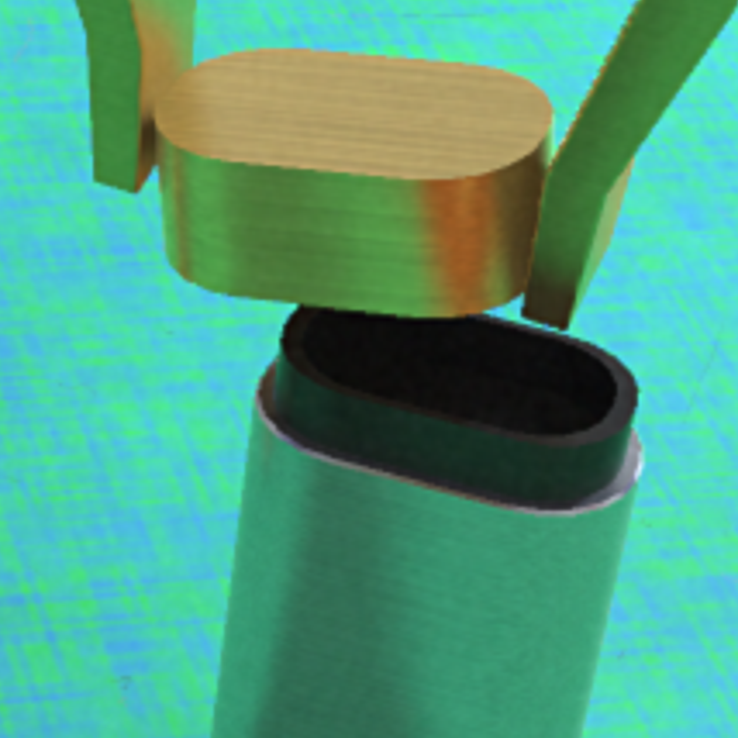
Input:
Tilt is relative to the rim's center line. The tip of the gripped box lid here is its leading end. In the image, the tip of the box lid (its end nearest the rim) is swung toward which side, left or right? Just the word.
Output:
right

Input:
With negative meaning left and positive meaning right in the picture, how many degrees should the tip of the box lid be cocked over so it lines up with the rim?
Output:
-9°

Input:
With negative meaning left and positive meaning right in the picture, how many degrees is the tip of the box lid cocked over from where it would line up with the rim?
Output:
9°

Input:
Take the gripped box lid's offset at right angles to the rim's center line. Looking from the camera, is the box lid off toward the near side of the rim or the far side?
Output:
Far side

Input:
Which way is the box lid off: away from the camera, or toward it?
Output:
away

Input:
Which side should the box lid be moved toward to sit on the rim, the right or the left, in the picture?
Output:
right

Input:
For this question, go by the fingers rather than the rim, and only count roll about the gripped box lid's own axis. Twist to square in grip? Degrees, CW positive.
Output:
+4°

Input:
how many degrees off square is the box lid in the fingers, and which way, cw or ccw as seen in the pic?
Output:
4° ccw

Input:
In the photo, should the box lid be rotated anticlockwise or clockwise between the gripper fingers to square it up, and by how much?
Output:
It should be rotated 4° clockwise between the fingers.
